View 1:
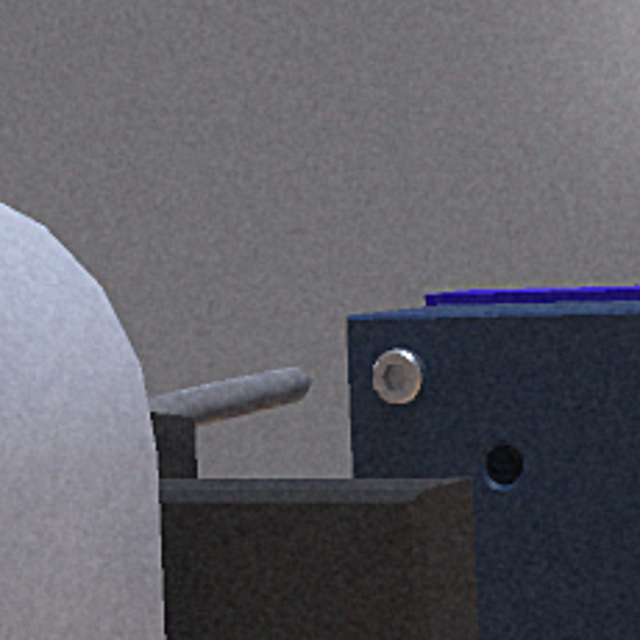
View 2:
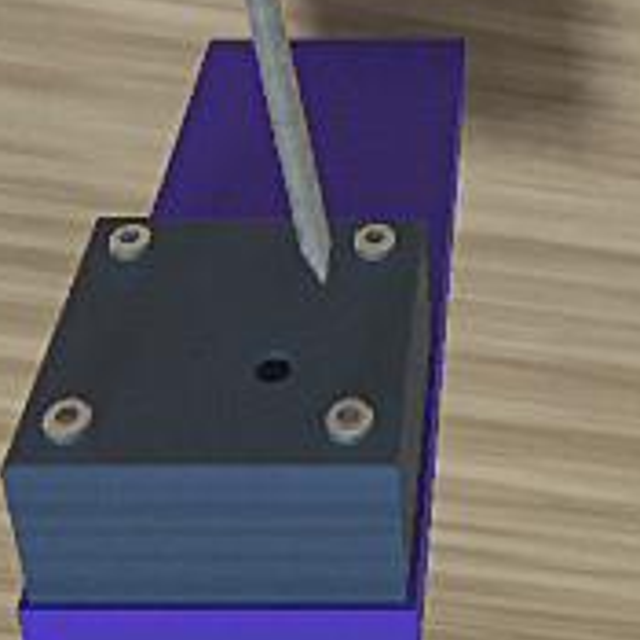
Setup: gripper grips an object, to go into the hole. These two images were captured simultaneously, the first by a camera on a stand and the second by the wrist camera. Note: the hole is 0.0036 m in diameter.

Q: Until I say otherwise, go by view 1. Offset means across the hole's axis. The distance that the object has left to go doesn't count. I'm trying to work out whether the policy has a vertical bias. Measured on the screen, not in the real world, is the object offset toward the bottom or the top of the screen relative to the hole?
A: Top

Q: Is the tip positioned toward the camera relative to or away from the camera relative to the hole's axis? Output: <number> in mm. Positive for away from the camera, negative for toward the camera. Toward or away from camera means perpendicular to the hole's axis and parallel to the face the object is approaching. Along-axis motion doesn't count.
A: +6

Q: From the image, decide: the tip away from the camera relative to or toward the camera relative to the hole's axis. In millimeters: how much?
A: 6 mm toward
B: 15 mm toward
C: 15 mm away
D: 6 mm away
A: D

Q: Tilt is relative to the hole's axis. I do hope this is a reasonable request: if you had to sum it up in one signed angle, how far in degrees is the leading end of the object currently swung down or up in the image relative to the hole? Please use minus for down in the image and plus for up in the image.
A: +2°

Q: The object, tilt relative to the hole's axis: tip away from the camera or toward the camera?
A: Away

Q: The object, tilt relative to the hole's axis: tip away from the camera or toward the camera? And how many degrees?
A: 6° away

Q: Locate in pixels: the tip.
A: (310, 380)

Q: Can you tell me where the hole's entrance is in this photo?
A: (502, 465)

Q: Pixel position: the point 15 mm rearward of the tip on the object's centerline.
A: (243, 395)

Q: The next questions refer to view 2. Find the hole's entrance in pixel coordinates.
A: (272, 367)

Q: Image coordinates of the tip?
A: (323, 280)

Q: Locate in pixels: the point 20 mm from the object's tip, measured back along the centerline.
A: (286, 111)

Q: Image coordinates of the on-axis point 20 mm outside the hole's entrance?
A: (256, 222)

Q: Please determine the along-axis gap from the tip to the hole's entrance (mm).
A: 21

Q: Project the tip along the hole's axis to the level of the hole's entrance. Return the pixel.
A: (336, 433)

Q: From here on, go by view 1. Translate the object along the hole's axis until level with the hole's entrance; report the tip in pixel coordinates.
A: (415, 364)

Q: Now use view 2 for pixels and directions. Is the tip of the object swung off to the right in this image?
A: Yes.
